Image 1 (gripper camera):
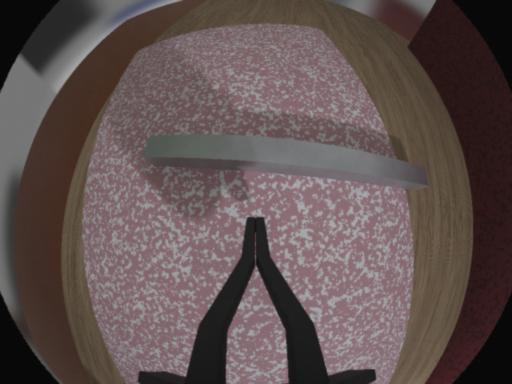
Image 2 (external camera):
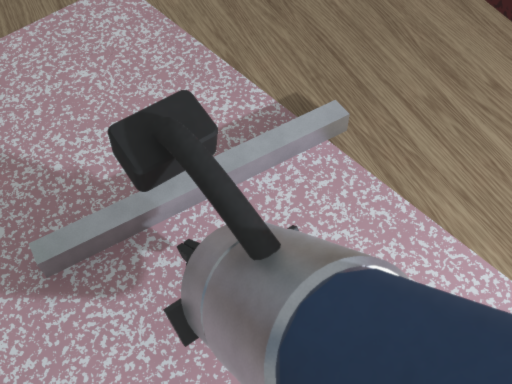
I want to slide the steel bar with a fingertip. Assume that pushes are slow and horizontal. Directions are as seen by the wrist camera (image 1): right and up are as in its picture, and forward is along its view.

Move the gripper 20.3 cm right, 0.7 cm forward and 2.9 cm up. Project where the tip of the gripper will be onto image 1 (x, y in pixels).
(435, 184)

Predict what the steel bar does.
It slides along with almost no turn.
